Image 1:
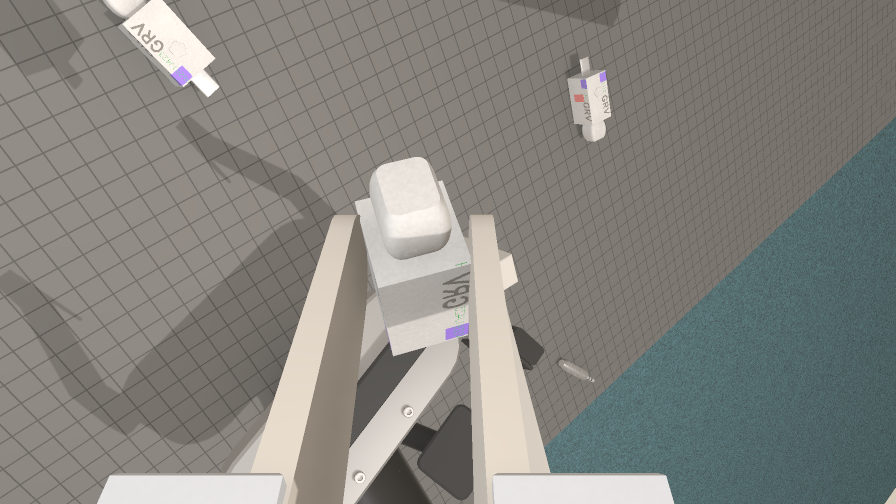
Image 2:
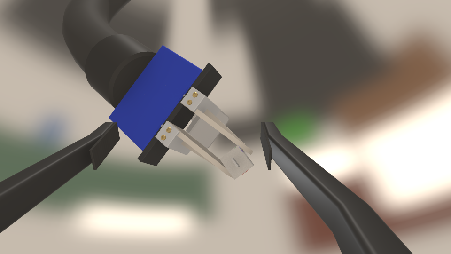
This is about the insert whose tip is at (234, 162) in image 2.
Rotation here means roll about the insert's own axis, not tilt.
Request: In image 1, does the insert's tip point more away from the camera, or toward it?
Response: Away

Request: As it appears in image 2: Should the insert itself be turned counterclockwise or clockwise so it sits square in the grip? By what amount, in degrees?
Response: 17° counterclockwise

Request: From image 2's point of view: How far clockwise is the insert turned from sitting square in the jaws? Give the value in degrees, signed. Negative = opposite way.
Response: +17

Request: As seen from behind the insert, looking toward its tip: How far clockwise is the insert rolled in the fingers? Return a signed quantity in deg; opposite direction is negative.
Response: -17

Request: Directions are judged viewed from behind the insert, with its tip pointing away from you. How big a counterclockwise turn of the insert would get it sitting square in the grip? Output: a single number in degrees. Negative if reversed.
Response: -17
